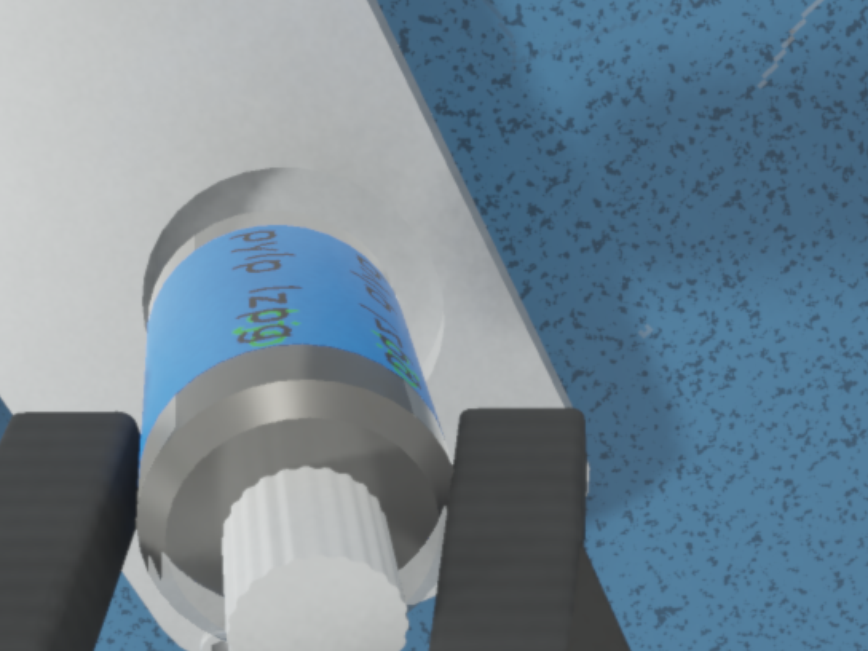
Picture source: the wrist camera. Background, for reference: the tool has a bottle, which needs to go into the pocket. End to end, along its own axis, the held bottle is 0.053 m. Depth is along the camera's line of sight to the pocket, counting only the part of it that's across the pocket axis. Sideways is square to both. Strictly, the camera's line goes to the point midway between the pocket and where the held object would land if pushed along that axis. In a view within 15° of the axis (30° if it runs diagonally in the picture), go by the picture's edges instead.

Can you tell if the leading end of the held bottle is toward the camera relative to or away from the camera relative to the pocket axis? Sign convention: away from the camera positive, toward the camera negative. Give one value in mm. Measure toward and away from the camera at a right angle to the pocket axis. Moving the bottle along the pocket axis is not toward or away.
-6
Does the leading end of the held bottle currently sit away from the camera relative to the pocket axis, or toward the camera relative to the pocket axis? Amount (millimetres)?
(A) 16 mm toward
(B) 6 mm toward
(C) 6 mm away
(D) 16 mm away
B
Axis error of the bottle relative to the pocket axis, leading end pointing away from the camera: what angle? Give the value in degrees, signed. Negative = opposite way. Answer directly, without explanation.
-1
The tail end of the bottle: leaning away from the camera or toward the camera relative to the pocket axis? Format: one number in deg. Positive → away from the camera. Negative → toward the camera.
1
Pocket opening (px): (295,314)
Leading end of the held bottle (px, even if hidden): (276,320)
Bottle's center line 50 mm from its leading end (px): (315,605)
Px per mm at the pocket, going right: 9.2
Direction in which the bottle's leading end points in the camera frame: [-0.26, -0.48, 0.84]
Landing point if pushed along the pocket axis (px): (295,263)
